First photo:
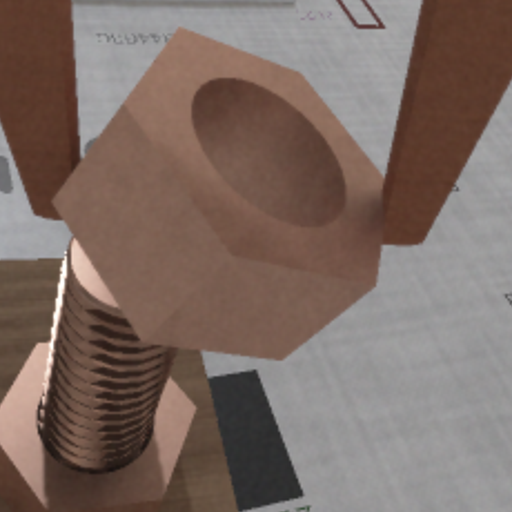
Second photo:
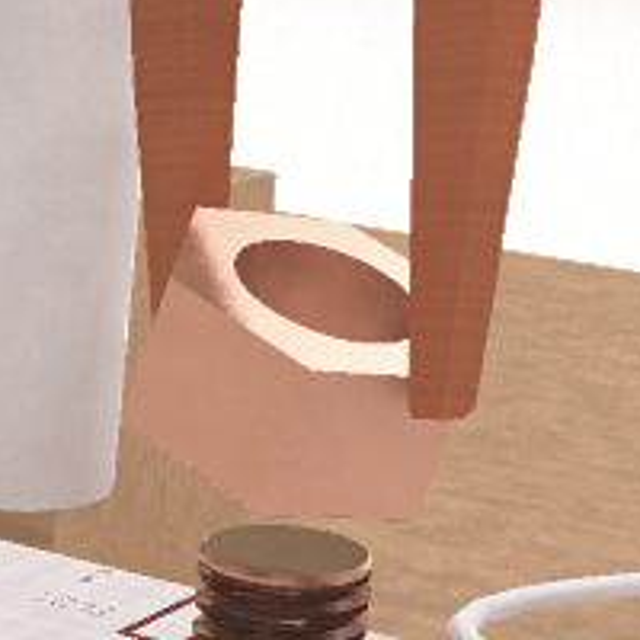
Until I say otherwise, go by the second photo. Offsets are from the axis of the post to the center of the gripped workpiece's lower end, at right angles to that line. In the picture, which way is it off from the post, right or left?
left

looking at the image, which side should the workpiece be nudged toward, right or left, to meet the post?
right

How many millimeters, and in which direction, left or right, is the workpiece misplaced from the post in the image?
2.1 mm, left

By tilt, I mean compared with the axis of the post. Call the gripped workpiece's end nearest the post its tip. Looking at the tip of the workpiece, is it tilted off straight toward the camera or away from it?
Away

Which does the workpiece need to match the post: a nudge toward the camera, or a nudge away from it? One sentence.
It needs a nudge away from the camera.

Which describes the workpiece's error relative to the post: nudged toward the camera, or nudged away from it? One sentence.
It's nudged toward the camera.

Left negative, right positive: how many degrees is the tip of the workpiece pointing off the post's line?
-13°

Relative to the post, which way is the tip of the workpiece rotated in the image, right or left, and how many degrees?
Left, 13 degrees

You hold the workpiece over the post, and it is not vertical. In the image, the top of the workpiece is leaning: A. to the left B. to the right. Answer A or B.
B
